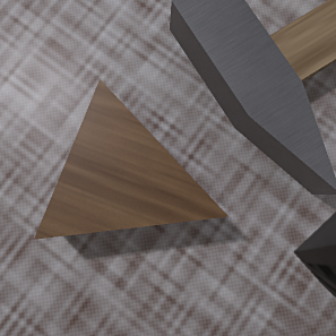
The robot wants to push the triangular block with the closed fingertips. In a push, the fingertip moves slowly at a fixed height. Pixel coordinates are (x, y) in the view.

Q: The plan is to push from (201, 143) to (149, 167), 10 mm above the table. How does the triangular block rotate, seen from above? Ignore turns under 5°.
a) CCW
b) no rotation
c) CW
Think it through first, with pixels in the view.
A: In the view, it goes mostly left.
The center of mass is at (124, 178).
The push's line passes through the center of mass.
Pushing left, through the center of mass, slides it with almost no turn.
Answer: b
